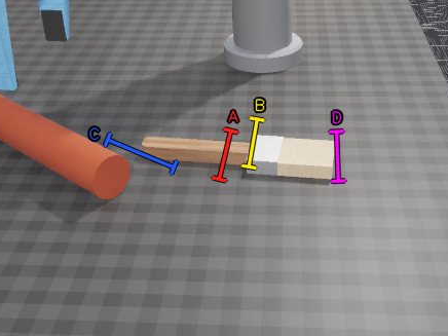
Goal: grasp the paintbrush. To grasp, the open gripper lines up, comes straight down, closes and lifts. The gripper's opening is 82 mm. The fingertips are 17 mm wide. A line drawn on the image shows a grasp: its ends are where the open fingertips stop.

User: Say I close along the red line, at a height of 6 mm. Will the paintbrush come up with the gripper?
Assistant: Yes
